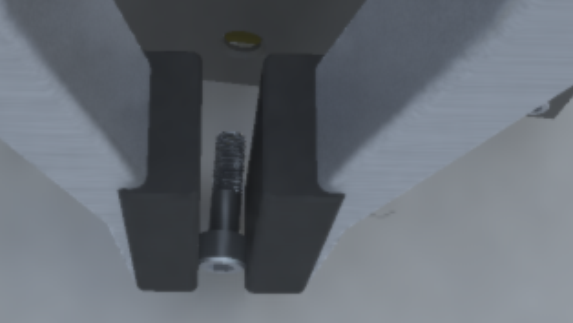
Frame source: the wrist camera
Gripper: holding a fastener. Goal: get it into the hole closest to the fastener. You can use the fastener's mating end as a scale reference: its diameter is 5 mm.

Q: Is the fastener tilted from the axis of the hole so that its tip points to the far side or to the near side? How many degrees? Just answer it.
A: 2° to the near side
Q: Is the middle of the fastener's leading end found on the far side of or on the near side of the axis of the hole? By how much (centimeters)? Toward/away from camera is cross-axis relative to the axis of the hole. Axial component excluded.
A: 0.53 cm to the far side
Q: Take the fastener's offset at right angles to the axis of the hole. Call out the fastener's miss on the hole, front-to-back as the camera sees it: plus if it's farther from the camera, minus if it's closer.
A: +5.3 mm
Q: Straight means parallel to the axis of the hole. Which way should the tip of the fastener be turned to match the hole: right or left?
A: Right
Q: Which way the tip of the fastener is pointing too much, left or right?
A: It points too much to the left.
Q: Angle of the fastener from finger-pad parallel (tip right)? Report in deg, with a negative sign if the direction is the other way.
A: +4
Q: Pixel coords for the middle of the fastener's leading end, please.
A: (231, 137)
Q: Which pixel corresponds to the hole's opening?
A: (242, 45)
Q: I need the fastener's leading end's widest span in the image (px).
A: 30
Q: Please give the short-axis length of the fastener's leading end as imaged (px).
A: 13
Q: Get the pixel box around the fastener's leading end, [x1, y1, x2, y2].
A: [216, 130, 246, 143]
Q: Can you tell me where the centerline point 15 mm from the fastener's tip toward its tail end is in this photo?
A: (224, 225)
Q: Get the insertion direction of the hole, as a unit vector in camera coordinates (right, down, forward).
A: [0.11, -0.96, 0.24]
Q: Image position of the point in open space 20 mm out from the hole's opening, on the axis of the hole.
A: (228, 161)
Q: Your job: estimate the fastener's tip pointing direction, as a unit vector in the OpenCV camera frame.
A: [0.08, -0.97, 0.21]
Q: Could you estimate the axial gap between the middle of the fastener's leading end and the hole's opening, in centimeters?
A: 1.34
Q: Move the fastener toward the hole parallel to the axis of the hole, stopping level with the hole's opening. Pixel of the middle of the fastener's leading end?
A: (239, 63)
